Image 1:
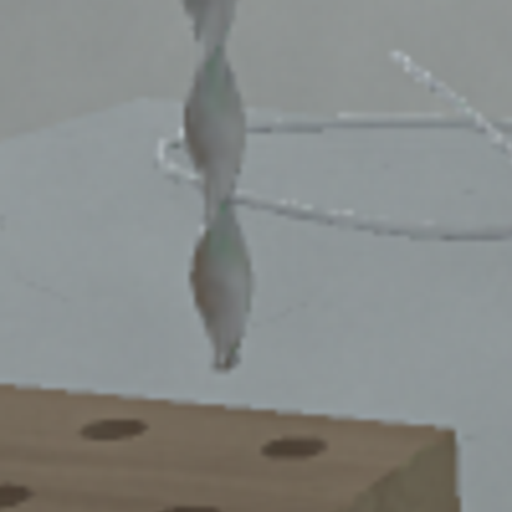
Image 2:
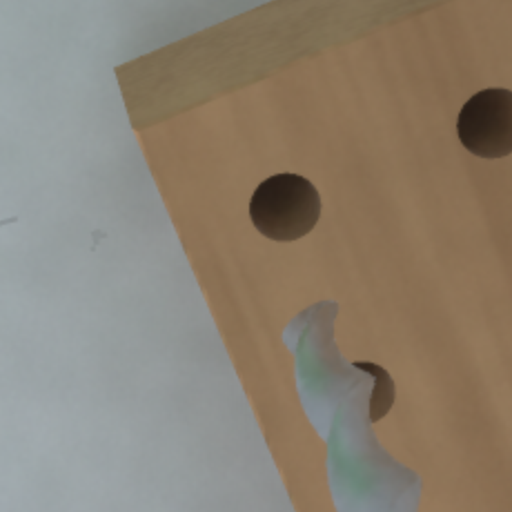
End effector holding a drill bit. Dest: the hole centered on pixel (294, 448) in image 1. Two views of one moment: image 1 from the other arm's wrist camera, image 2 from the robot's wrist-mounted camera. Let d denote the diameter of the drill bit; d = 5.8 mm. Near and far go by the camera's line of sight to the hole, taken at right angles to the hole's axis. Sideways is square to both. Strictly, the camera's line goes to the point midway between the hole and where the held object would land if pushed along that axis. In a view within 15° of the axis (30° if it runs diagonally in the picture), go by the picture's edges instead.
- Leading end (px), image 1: (225, 364)
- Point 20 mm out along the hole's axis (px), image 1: (281, 242)
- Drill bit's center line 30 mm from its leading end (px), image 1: (211, 51)
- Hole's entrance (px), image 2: (285, 207)
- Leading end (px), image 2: (310, 322)
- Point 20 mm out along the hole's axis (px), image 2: (335, 283)
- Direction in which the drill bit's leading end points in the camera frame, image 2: [0.07, -0.25, 0.97]
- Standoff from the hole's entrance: 7 mm
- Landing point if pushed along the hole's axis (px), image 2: (294, 294)
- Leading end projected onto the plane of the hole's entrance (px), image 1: (230, 433)
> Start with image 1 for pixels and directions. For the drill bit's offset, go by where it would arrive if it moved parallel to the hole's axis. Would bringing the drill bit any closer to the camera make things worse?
No
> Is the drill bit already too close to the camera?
No
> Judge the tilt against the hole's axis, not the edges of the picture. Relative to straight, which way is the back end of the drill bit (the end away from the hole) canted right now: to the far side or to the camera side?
Far side
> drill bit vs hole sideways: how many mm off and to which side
6 mm, left
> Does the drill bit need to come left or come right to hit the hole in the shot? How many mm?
Right, 6 mm
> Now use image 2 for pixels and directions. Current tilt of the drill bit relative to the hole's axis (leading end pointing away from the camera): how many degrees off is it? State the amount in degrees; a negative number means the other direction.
0
